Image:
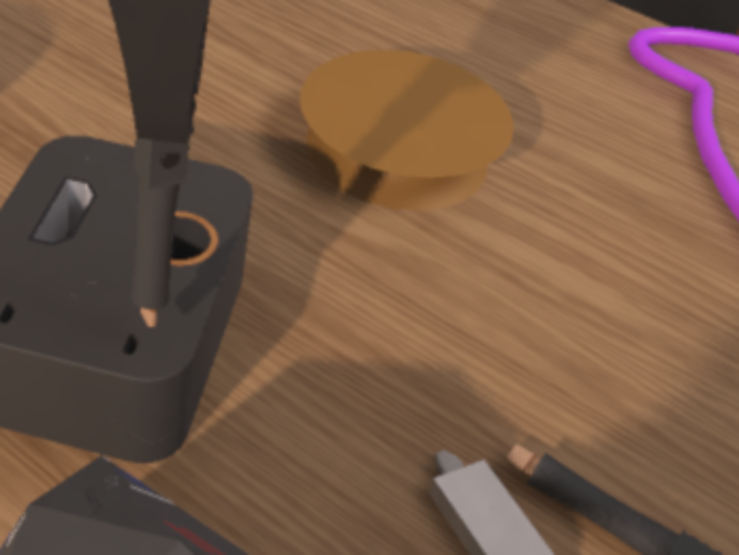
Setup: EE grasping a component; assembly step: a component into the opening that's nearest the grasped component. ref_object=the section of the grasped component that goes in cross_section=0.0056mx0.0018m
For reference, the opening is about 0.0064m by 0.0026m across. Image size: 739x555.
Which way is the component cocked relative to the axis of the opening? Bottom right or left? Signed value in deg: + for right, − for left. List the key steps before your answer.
Bottom at [148, 318]
30 mm back along its center line: [157, 207]
If it were straight, that would be at [153, 210]
The difference has a component of 4.0 px right
At about 5.27 px/mm, that's 4.0 / 5.27 = 0.8 mm
Its top leans asin(0.8 / 30) = 2° that way, so its bottom points left
So: -2
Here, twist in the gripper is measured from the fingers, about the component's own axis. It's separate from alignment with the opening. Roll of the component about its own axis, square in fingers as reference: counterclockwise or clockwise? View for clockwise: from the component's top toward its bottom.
Counterclockwise
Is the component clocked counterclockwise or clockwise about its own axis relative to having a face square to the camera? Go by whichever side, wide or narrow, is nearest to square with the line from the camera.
Counterclockwise
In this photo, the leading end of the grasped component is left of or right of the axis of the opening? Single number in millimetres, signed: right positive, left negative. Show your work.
Bottom at [148, 318], opening at [131, 343]
Gap along the axis ≈ 6.6 mm
Pushed straight in, it lands at [147, 339]
Its miss has a component of 15.7 px right
Scale that way ≈ 4.73 px/mm
Offset = 15.7 / 4.73 = 3.3 mm
So: 3.3
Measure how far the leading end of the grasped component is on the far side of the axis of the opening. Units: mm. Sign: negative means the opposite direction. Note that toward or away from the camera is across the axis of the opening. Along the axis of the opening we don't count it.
1.4
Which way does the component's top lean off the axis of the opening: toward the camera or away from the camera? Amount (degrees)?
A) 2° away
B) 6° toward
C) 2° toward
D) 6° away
A
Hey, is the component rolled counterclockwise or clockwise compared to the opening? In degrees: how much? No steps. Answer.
Counterclockwise, 39°
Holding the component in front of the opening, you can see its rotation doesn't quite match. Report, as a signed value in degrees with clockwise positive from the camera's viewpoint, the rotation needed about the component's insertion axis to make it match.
+39 degrees
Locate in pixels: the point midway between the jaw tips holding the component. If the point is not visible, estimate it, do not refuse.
[169, 111]
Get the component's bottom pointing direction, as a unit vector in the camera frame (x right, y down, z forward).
[-0.10, 0.76, 0.64]
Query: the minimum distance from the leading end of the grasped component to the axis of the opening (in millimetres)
3.6 mm
